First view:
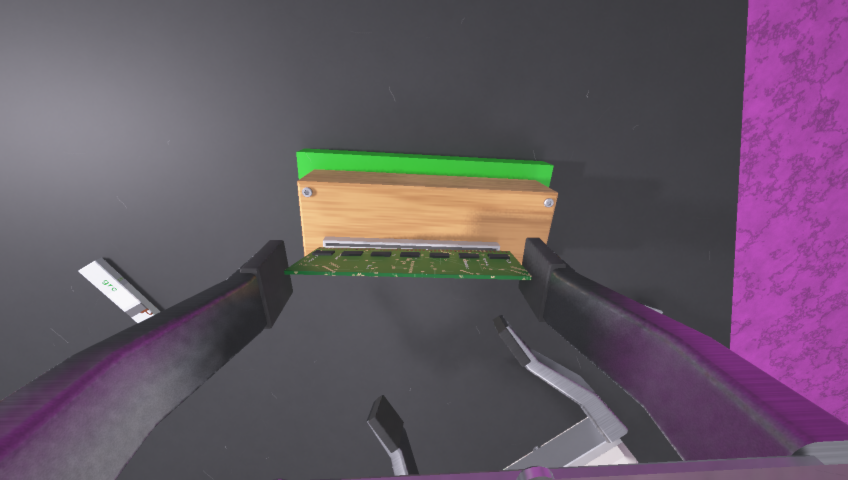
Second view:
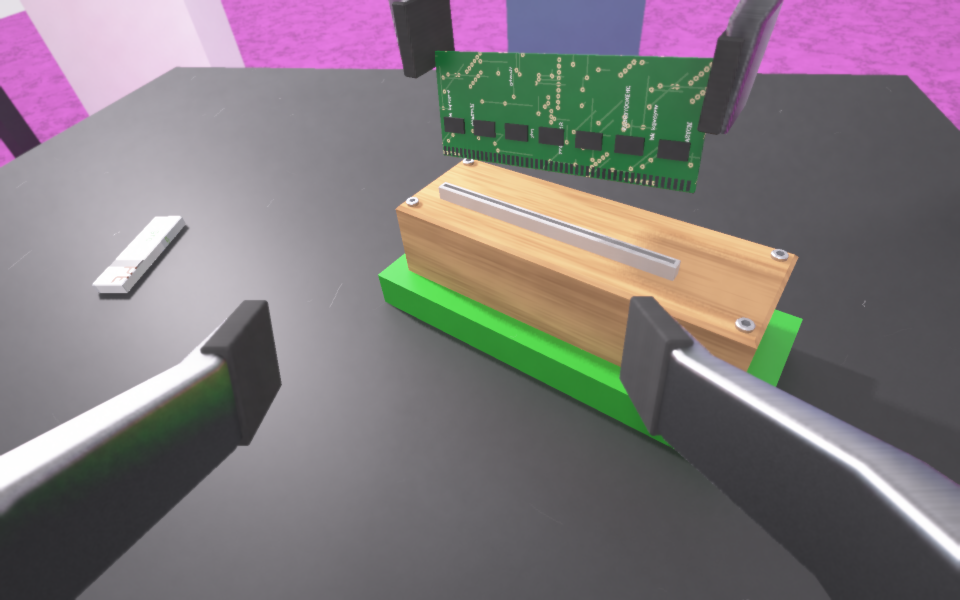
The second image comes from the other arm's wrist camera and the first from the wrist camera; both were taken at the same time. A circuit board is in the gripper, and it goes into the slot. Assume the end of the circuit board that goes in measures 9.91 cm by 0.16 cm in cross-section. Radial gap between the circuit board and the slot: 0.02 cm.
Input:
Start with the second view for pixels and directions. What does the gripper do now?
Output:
Tilt the circuit board's back end 11° nearer to the camera, pivoting on its leading end. Twist it 3° clockwise, as seen from its back end. Move the circuit board 2.3 mm to the left and 5.4 mm nearer to the camera. Then push it straight in.
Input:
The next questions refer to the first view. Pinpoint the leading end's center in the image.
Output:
(413, 250)
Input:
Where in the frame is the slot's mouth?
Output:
(413, 247)
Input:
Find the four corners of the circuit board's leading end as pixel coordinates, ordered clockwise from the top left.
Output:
(323, 247), (504, 250), (504, 253), (323, 250)
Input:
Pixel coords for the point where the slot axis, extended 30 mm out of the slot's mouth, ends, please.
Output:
(414, 272)
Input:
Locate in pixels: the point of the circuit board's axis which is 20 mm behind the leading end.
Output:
(409, 261)
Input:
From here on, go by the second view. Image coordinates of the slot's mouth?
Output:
(545, 218)
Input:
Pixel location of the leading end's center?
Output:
(553, 171)
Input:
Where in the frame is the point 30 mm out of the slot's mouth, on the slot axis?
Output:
(547, 144)
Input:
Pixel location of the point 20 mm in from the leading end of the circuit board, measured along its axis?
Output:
(554, 114)
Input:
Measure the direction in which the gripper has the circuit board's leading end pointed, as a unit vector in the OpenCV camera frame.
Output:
[0.05, 0.85, 0.53]
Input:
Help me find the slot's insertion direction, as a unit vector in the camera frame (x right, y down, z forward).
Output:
[0.07, 0.72, 0.69]
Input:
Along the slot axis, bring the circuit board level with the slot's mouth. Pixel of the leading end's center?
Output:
(551, 210)
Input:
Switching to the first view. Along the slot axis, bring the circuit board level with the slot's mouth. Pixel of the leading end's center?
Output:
(412, 237)
